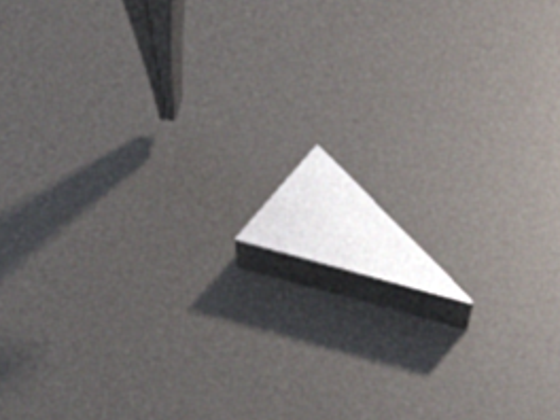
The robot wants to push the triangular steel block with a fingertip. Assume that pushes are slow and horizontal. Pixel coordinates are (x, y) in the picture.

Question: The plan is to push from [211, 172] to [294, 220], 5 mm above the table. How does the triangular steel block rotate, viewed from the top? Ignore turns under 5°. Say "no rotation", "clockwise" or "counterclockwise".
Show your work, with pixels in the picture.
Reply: In the picture, it goes mostly right.
The center of mass is at [339, 241]. Projected to the push's height, it's at [339, 248].
The push's line passes through the center of mass.
Pushing right, through the center of mass, slides it with almost no turn.
Answer: no rotation
